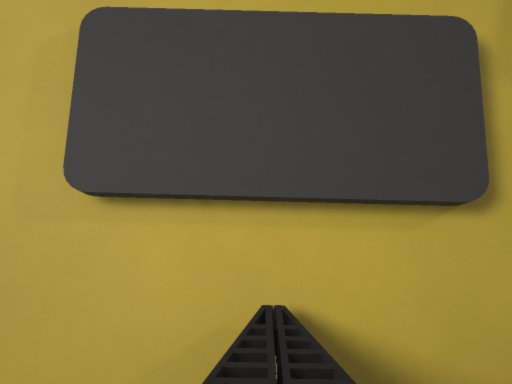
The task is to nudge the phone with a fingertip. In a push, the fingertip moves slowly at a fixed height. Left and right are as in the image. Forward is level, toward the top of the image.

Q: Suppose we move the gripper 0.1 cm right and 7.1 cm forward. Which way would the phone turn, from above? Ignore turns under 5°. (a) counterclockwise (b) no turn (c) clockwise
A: b
